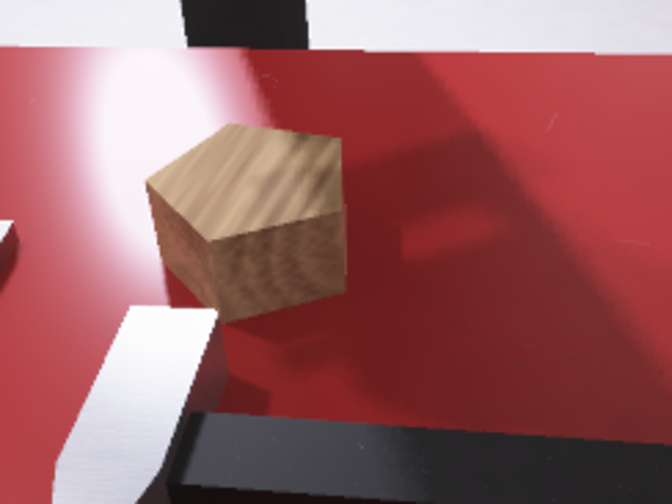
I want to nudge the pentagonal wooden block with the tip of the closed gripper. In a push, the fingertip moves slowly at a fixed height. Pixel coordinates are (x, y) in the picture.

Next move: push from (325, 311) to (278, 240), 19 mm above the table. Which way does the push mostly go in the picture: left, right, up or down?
up

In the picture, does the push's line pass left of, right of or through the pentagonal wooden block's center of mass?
Through it

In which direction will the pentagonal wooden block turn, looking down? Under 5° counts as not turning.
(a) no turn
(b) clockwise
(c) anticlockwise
a
